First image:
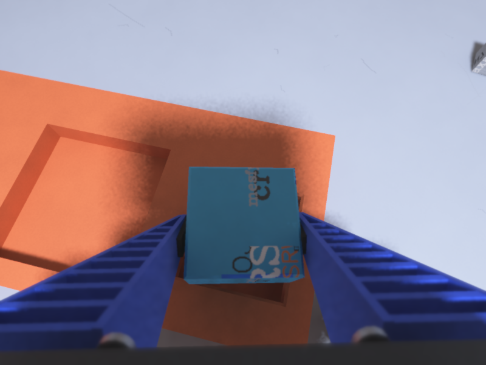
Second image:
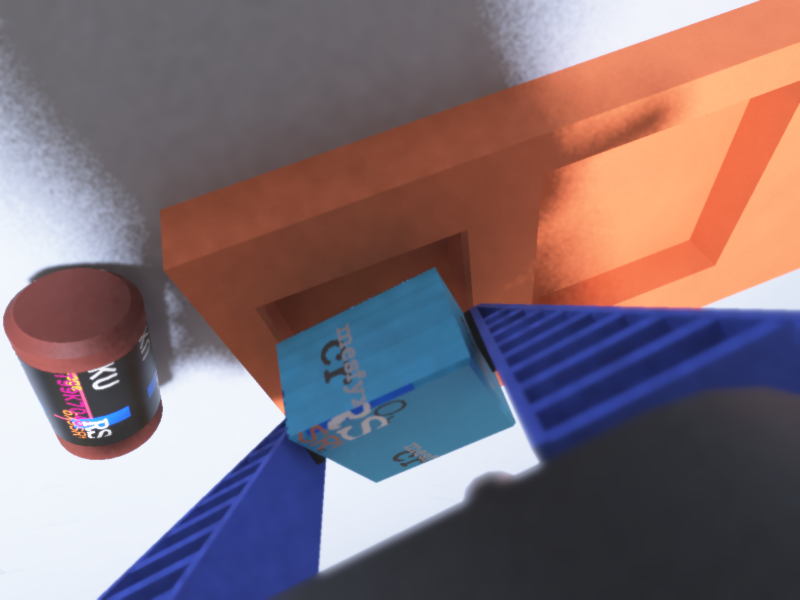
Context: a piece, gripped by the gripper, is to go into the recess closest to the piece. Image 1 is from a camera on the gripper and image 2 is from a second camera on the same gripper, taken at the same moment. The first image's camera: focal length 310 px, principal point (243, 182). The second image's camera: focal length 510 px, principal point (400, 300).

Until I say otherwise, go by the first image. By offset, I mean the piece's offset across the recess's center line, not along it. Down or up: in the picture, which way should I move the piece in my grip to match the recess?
up

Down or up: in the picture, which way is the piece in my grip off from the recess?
down

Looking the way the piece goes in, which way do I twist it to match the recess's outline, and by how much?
Clockwise, 14°

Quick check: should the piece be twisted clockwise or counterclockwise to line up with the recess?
clockwise

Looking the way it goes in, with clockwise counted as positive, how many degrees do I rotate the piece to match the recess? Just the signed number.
+14

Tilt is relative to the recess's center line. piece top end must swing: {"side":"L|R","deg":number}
{"side":"L","deg":5}

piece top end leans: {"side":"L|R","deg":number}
{"side":"R","deg":5}

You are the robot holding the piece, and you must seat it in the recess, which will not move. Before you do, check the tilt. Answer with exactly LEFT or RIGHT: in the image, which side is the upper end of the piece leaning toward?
RIGHT
